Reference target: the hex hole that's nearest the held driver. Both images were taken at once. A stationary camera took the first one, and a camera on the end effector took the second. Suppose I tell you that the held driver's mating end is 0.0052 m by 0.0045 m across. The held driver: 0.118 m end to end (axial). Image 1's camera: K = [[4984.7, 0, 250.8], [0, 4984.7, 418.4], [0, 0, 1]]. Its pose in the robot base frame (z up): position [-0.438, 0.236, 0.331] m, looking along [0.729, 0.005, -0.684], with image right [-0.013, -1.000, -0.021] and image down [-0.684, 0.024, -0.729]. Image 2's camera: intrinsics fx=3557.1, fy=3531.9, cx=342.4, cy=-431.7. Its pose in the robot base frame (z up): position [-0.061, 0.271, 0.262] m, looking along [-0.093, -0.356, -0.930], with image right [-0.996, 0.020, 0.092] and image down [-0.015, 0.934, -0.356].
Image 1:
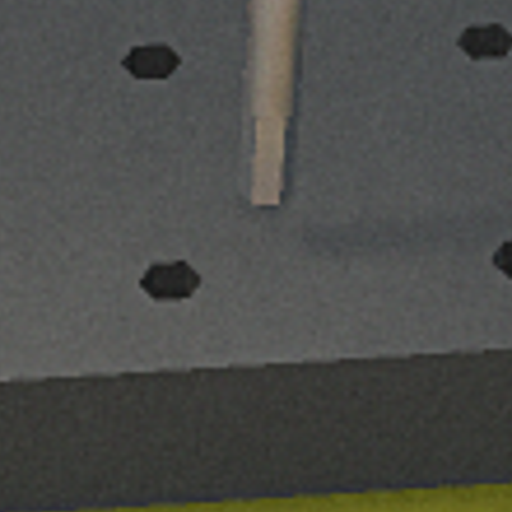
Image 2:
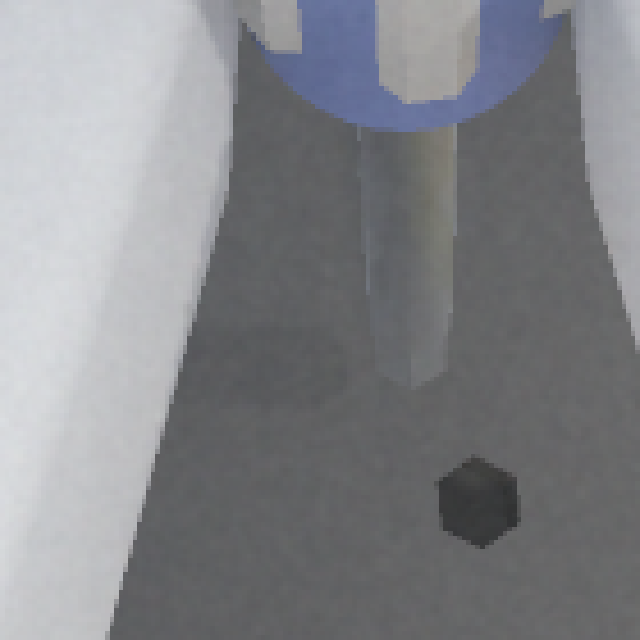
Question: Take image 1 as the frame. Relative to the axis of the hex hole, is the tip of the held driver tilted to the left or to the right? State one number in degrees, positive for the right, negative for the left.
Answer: -4.7

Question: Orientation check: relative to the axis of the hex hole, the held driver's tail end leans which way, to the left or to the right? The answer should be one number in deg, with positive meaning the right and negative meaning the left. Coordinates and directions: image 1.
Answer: 4.7

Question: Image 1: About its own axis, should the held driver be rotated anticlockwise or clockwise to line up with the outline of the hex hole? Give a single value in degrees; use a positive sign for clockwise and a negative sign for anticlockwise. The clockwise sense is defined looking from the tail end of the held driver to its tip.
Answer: -4.3

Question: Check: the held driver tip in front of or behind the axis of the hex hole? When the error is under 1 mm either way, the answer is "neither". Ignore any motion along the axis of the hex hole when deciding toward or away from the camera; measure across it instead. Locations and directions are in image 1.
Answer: Behind

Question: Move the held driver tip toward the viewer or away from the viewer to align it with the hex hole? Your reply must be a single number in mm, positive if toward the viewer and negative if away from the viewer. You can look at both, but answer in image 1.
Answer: 4.8

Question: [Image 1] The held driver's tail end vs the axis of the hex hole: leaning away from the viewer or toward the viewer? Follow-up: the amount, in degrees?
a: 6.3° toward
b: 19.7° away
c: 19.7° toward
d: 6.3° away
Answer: d
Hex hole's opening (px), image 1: [171, 280]
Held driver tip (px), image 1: [265, 194]
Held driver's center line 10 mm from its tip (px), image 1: [271, 103]
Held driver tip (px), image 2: [410, 352]
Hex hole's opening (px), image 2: [478, 502]
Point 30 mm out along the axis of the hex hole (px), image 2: [545, 445]
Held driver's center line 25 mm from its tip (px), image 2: [408, 255]
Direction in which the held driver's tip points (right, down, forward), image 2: [0.02, 0.43, 0.90]
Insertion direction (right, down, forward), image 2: [-0.09, 0.36, 0.93]
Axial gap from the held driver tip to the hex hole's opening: 6.0 mm
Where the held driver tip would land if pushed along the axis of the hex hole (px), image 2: [400, 365]
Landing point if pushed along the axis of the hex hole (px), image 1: [266, 243]
